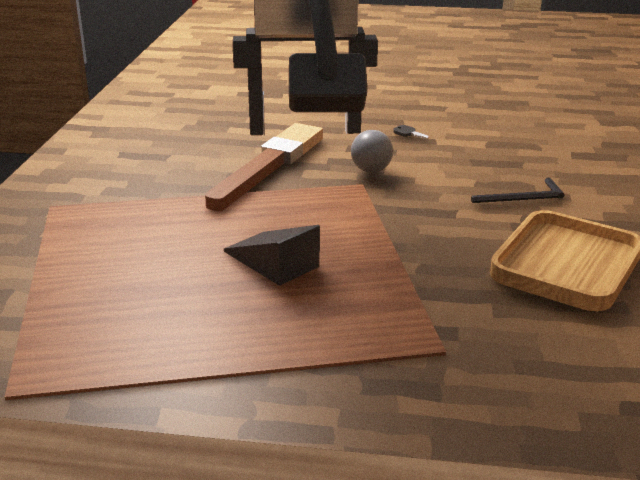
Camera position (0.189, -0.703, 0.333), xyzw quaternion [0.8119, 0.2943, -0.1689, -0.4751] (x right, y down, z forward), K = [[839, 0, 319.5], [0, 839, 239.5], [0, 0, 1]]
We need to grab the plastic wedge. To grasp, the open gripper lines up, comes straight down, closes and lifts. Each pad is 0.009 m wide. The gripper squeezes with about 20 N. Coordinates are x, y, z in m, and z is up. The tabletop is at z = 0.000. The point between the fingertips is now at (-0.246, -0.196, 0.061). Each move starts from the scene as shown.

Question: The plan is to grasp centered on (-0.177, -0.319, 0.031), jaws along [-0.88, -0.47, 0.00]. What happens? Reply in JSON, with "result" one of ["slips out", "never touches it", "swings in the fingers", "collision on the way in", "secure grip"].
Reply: {"result": "slips out"}

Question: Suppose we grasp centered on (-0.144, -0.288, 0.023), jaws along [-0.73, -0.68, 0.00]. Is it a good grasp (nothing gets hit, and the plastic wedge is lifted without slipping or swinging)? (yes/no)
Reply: no

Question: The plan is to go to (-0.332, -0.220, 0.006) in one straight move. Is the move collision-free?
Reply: No.
